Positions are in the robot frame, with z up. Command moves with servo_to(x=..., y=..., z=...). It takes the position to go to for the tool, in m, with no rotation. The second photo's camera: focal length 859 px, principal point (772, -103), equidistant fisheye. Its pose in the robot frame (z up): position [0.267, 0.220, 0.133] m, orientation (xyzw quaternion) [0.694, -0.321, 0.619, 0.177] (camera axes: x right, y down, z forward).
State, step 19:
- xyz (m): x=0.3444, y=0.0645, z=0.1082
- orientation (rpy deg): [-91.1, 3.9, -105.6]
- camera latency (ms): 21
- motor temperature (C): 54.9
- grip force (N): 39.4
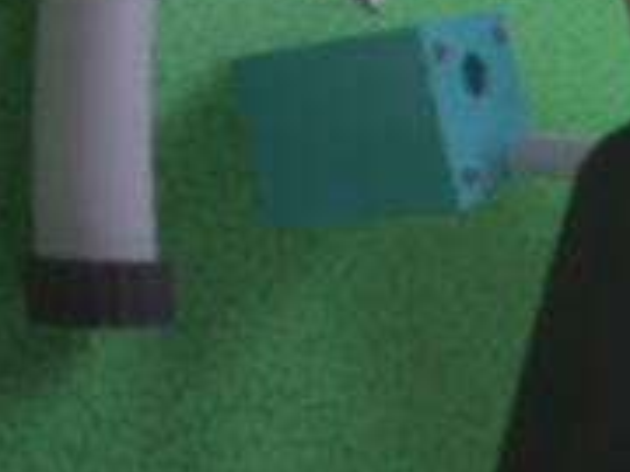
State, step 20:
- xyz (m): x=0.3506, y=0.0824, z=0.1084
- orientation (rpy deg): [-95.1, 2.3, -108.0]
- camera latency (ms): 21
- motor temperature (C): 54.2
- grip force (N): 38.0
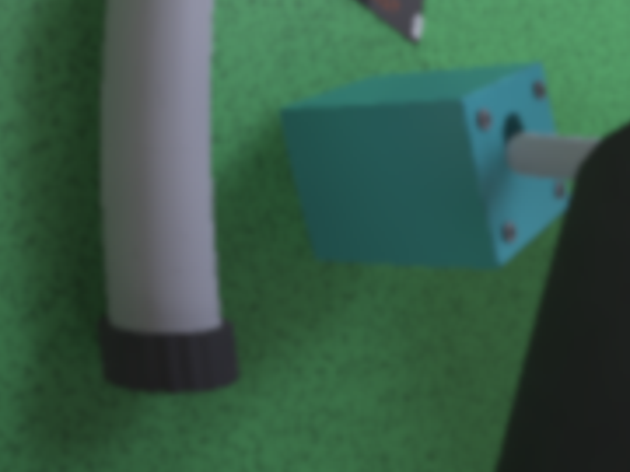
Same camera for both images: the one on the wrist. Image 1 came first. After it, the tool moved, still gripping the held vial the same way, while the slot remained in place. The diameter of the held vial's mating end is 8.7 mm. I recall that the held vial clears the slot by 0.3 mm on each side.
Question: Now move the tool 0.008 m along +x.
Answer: servo_to(x=0.3586, y=0.0824, z=0.1084)
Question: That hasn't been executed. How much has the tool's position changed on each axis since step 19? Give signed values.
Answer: x=0.0062, y=0.0179, z=0.0002
